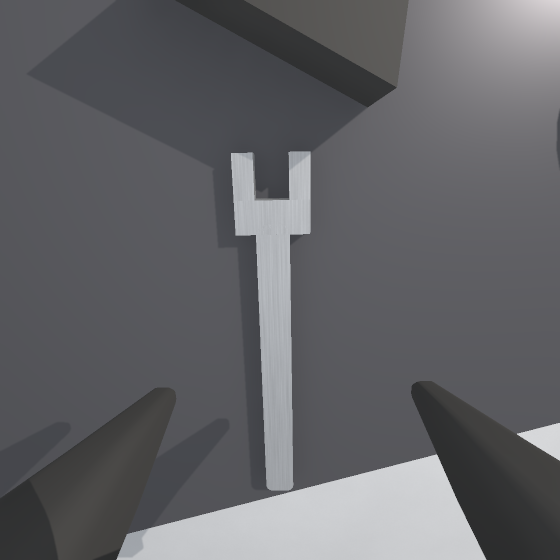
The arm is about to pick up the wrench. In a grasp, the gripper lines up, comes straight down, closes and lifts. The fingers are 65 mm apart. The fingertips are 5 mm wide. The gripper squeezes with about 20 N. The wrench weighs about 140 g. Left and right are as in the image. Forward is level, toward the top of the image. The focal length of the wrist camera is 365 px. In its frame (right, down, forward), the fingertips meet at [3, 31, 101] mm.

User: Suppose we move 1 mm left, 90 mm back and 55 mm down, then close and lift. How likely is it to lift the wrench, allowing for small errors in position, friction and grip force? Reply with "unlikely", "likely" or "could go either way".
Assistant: could go either way
